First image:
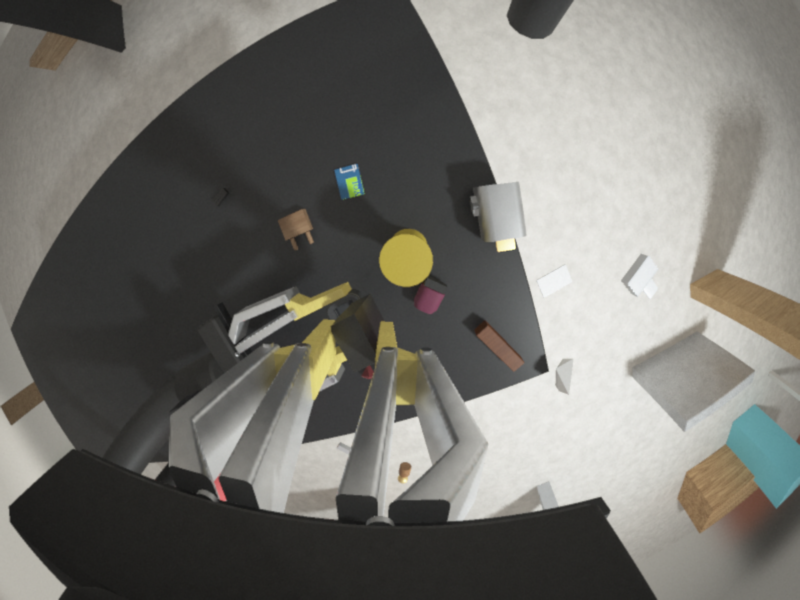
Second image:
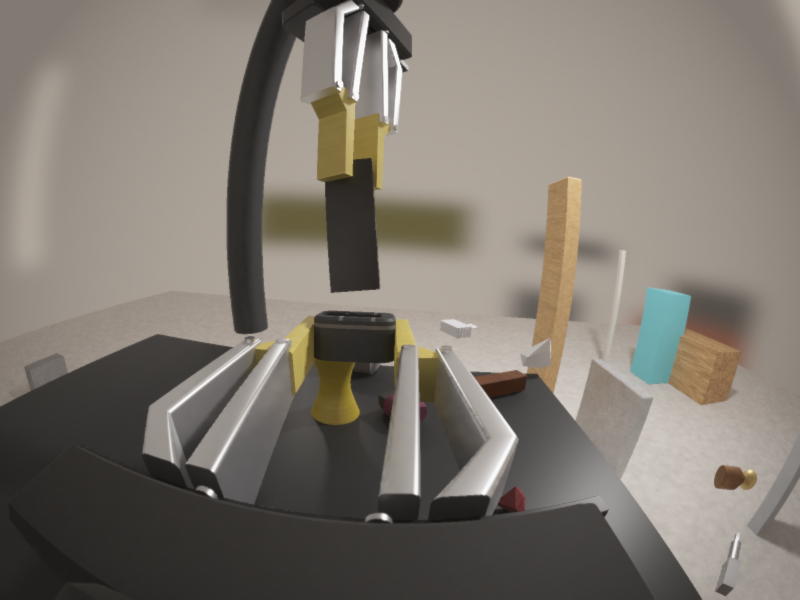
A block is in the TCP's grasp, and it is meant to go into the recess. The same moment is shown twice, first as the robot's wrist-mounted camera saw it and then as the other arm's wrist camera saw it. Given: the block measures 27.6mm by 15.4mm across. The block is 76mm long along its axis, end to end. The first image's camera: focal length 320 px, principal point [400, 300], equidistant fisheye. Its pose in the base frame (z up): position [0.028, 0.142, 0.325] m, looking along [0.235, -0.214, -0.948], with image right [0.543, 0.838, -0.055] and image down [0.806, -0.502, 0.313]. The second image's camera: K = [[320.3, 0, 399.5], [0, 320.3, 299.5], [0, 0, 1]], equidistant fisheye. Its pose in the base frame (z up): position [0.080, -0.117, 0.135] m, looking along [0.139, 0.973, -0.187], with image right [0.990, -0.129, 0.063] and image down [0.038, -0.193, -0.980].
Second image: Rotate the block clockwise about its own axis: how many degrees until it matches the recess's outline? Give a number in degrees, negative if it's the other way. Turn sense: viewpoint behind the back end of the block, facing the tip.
0.2
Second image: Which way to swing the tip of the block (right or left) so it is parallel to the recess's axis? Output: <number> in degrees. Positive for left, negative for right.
6.0
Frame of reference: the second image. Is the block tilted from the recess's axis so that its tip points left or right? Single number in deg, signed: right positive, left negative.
6.0
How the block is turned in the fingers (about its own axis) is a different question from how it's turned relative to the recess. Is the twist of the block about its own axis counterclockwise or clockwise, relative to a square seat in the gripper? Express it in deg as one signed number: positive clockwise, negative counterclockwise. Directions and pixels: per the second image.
-28.9
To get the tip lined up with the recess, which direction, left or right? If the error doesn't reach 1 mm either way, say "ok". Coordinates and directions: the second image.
Left
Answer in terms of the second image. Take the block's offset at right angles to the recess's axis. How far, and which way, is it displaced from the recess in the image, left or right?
1.5 mm right
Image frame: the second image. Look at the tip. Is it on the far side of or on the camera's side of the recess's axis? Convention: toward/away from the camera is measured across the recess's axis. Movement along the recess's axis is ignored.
Far side
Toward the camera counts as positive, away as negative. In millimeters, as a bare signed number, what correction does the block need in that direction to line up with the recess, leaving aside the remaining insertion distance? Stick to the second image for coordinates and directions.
18.1
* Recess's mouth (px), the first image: [350, 320]
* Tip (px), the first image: [369, 314]
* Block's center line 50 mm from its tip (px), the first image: [360, 331]
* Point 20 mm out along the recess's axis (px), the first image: [347, 329]
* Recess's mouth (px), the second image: [353, 314]
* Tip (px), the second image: [356, 290]
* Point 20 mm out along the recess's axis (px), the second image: [354, 276]
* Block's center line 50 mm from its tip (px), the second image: [351, 205]
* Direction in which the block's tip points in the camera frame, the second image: [0.07, 0.99, 0.08]
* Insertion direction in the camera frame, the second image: [-0.04, 1.00, 0.08]
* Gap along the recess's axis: 11.6 mm
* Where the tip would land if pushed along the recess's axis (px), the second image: [355, 310]
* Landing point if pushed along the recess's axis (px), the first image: [370, 310]
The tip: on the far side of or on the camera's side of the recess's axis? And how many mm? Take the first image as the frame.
Camera's side, 12.9 mm
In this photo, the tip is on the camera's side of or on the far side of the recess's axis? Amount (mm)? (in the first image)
Camera's side, 12.9 mm
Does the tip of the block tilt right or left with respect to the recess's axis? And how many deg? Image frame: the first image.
Right, 4.3°
